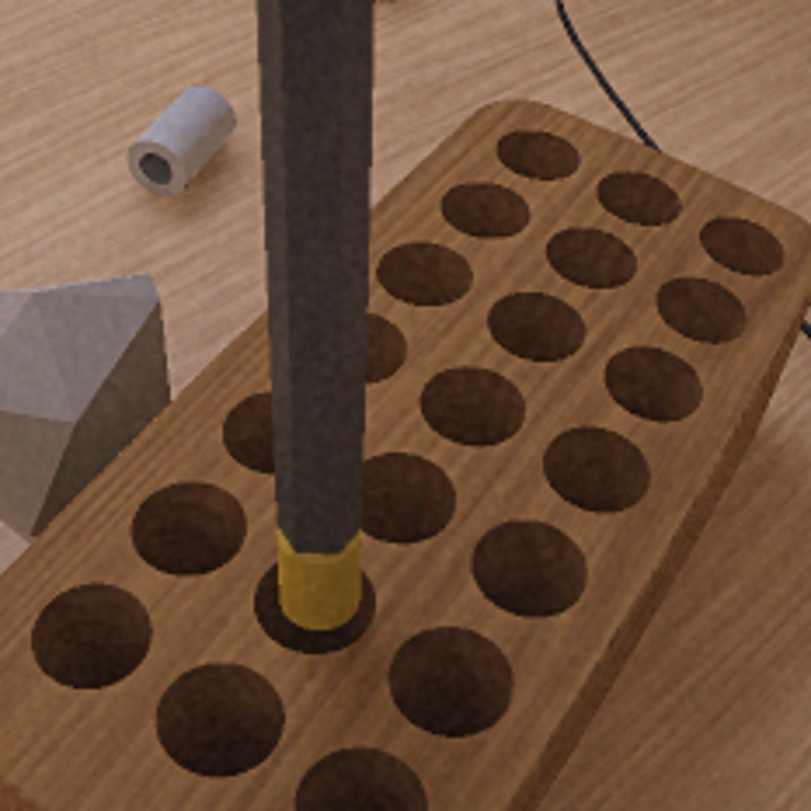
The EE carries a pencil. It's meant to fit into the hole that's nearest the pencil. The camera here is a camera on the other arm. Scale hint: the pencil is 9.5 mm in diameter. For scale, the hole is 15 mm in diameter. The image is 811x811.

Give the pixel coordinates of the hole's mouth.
[315, 601]

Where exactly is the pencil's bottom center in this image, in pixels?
[319, 604]

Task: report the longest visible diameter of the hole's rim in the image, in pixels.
122

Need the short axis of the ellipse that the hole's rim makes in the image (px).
103

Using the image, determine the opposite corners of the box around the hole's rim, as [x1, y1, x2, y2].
[253, 551, 376, 654]

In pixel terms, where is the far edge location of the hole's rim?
[316, 551]

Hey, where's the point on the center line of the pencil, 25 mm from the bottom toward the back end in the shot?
[318, 451]

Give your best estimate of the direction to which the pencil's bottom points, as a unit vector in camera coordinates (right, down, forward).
[0.01, 0.67, 0.74]

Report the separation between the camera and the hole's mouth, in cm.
14.7 cm

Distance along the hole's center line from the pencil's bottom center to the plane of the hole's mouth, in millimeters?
1.9 mm

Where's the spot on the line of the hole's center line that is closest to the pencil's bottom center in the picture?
[315, 592]

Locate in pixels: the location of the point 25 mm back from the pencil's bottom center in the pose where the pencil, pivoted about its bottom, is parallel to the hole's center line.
[322, 474]

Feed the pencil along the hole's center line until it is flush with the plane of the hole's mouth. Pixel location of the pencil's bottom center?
[319, 612]

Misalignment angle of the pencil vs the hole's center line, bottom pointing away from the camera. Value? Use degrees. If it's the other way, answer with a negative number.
-7.5

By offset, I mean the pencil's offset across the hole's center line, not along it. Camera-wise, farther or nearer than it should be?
Nearer

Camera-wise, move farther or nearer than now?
Farther

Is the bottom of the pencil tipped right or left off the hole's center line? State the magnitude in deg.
1.1 degrees right

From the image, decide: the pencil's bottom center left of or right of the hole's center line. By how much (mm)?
0.6 mm right

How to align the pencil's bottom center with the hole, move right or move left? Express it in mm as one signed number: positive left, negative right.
0.6
